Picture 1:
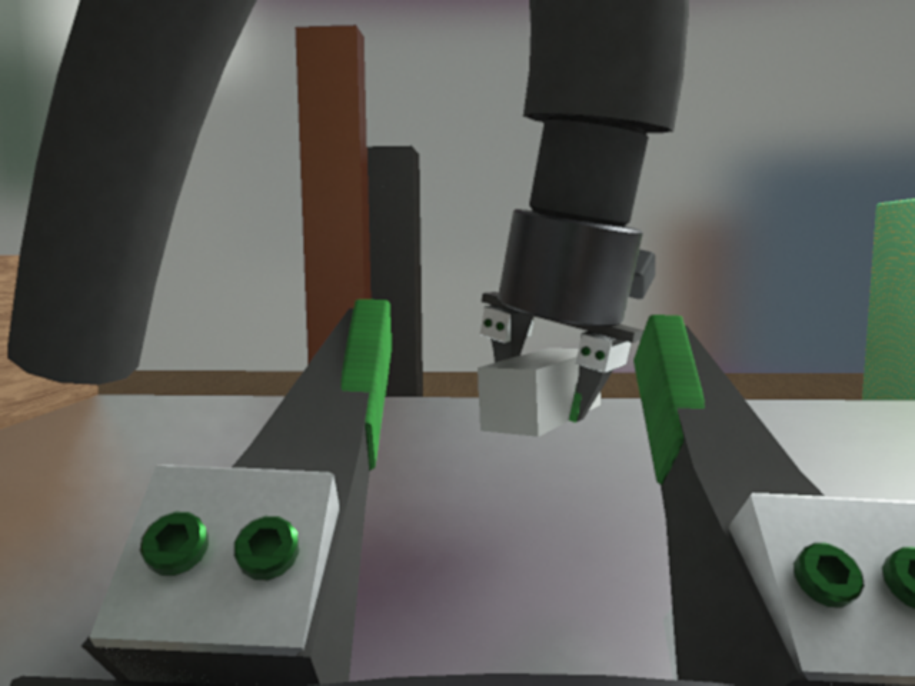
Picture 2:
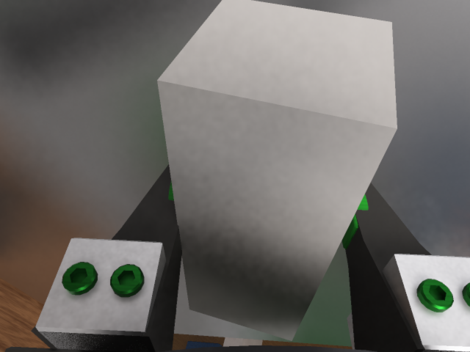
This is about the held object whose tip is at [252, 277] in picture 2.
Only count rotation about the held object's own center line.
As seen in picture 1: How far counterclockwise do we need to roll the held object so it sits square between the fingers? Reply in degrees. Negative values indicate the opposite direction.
-14.2
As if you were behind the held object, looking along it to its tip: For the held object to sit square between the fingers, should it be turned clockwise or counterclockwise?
Counterclockwise
